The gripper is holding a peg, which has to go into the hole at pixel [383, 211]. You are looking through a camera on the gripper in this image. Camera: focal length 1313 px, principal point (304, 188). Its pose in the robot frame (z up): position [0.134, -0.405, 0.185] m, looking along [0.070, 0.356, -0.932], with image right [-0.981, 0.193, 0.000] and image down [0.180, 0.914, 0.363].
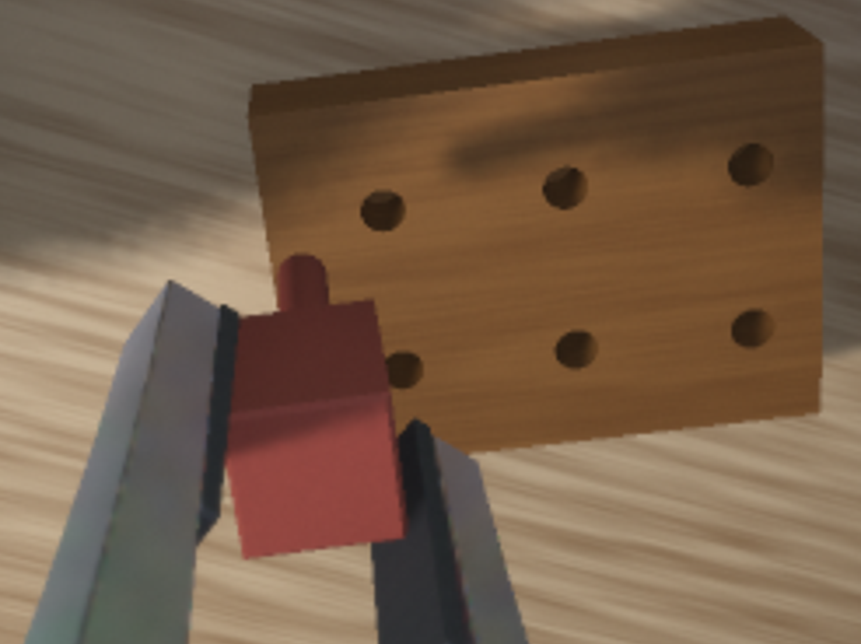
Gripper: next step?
Move the peg 10.2 mm right and 1.6 mm to the far side. Then push it straight in.
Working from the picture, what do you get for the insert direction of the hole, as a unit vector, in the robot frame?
[0.00, 0.00, -1.00]
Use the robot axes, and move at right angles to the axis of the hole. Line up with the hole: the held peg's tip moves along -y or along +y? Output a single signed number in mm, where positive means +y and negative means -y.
2.8
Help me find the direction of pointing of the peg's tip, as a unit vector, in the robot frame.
[0.03, 0.01, -1.00]
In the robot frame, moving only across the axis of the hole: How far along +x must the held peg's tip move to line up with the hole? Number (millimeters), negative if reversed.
-9.9
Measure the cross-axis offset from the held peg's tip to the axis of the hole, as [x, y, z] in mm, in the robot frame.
[-9.9, 2.8, 0.0]
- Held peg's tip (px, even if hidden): (301, 273)
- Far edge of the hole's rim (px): (384, 231)
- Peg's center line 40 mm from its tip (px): (314, 471)
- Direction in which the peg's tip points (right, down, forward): [-0.03, -0.35, 0.94]
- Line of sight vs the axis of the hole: 23°
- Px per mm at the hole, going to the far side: 7.3
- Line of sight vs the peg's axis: 24°
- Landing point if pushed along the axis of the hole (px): (302, 204)
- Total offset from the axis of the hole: 10.3 mm
